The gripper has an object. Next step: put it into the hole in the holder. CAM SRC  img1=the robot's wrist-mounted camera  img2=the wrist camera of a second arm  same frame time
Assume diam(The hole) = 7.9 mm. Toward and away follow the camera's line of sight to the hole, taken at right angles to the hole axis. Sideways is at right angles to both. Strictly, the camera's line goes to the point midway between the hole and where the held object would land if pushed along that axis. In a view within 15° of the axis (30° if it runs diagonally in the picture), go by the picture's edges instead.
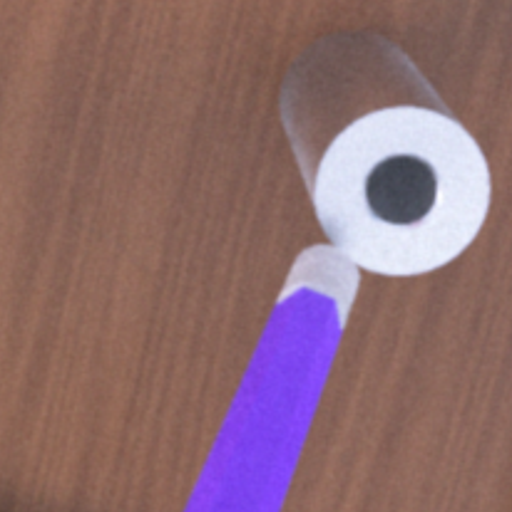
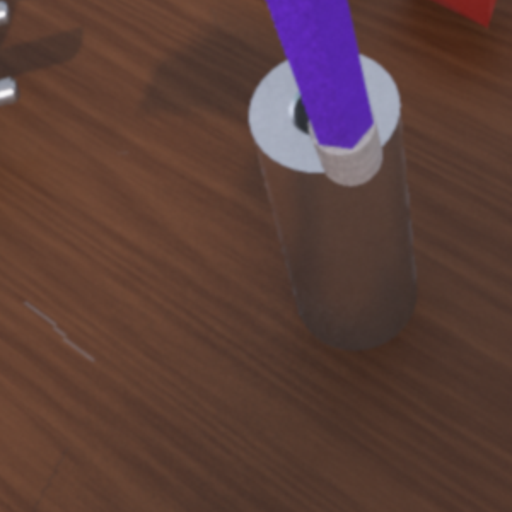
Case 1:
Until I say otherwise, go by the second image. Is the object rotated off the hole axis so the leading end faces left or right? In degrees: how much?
3° right
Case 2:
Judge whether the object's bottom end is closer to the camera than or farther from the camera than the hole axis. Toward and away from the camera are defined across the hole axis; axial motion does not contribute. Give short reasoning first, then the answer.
The second image: leading end at (352, 158), hole at (324, 108)
The first image: leading end at (326, 272), hole at (402, 191)
Let g be the gap along the axis, d the offset away from the second image's camera, and s the offset to the right in the second image
s ≈ 2.3 mm
In the second image it looks -6.2 mm out along the axis: 0.6 g + 0.8 d - 0.01 s = -6.2
In the first image it looks -11.3 mm across the axis (right is positive): 1.0 d + 0.01 s = -11.3
Solving: g = 4.8 mm, d = -11.3 mm
Answer: Closer
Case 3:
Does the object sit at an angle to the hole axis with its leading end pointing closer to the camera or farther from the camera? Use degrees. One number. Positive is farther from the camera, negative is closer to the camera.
15
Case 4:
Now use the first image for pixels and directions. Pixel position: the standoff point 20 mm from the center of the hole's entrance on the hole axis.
(431, 243)
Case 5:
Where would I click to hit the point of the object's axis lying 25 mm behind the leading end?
(288, 369)
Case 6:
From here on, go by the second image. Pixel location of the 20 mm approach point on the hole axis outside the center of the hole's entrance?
(305, 1)
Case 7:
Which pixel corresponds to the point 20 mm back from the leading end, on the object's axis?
(332, 92)
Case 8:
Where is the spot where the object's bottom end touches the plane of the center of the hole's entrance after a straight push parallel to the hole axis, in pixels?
(355, 180)
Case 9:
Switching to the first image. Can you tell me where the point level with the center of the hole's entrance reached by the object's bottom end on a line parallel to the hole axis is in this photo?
(322, 259)
